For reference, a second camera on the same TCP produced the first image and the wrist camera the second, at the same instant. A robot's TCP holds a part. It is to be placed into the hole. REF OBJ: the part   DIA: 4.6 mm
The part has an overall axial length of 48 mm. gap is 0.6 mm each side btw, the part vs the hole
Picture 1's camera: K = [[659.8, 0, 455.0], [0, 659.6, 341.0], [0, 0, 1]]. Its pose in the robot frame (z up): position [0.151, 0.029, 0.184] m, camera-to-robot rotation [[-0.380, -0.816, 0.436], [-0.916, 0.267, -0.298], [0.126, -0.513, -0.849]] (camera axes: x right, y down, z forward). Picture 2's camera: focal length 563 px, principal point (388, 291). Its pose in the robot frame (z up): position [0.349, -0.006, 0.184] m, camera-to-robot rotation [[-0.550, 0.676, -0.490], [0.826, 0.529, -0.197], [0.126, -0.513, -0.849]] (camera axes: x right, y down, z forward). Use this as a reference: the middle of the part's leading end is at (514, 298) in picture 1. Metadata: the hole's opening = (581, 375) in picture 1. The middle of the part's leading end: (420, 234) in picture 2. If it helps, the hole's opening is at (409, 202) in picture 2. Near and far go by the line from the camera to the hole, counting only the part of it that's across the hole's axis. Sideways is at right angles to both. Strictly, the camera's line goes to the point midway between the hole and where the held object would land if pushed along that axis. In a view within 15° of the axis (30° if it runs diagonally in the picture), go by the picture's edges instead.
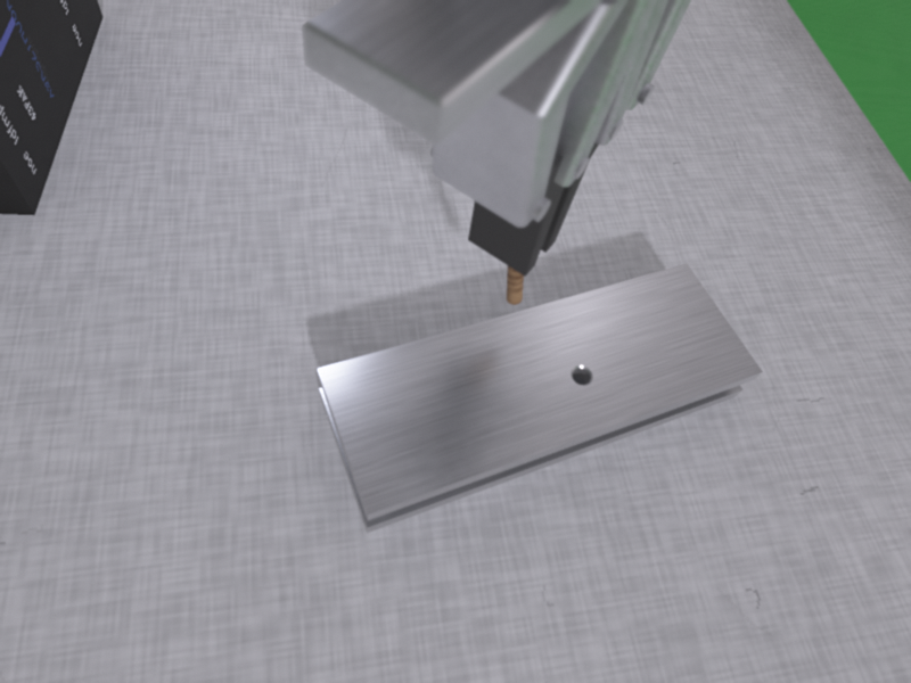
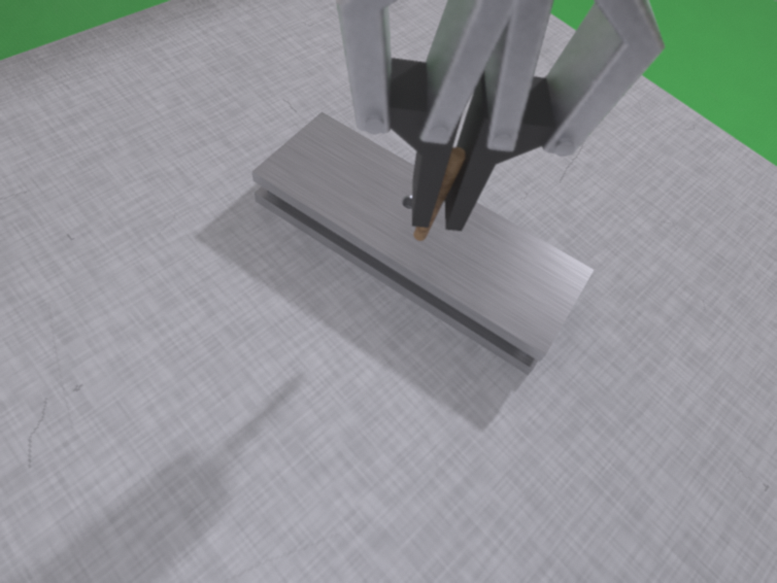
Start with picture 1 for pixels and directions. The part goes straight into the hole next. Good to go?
Not yet. Swing the part's tail end 11° right, pivoting on its tip. Move the part 27.2 mm right and 3.6 mm to the near side. Then push it straight in.
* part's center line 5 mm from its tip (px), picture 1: (514, 287)
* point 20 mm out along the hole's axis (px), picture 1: (603, 340)
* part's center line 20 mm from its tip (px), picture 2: (433, 206)
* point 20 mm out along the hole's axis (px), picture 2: (418, 166)
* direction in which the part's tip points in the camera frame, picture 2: [-0.15, 0.35, 0.93]
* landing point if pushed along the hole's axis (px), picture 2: (412, 260)
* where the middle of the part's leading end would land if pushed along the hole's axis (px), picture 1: (503, 327)
